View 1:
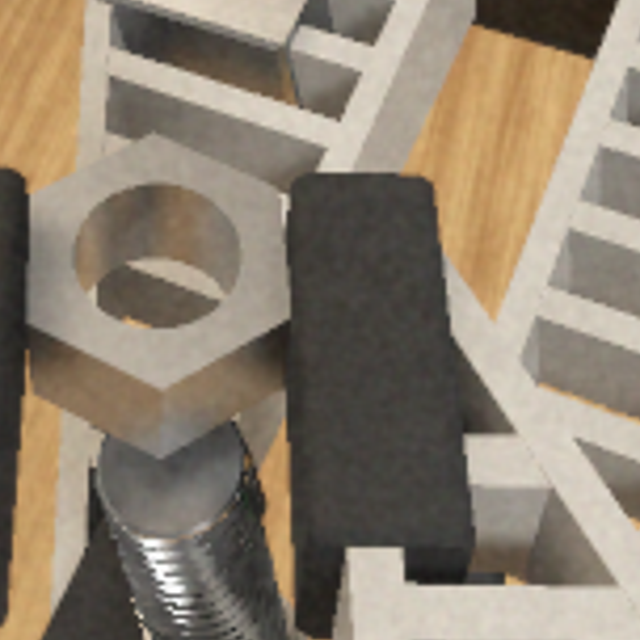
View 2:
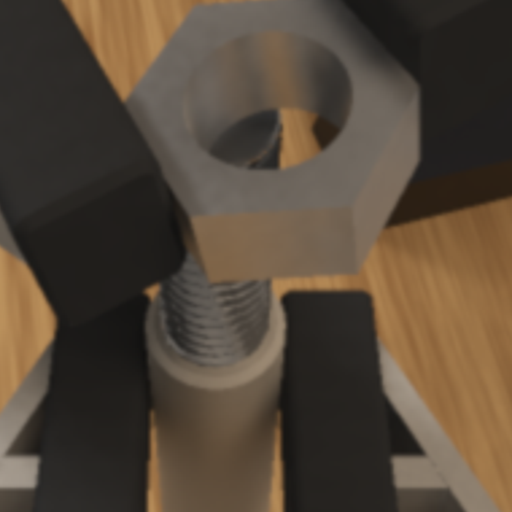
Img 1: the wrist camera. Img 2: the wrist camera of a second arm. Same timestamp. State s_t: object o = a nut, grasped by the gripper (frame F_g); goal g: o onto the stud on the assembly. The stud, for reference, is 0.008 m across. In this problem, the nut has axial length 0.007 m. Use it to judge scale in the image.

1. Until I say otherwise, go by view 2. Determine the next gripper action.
Swing the nut's back end 7 degrees right and 4 degrees away from the camera, pivoting on its leading end. Move the nut 3.7 mm left and 5.4 mm away from the camera. Then guide it straight on.
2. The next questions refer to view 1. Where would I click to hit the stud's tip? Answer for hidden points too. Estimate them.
x=170, y=461
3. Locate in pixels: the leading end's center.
x=156, y=328
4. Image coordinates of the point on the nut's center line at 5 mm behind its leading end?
x=157, y=274
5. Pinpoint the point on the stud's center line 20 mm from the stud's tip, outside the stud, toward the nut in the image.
x=107, y=233
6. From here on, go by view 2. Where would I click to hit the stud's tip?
x=215, y=113
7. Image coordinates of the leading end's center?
x=279, y=172
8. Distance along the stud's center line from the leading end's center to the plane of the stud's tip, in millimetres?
1.7 mm
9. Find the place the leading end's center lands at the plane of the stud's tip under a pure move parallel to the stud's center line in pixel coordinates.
x=278, y=191
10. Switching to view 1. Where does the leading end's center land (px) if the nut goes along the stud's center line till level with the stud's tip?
x=160, y=345
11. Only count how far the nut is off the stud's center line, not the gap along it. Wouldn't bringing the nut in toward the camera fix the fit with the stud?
Yes
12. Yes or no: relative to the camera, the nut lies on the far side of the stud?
Yes
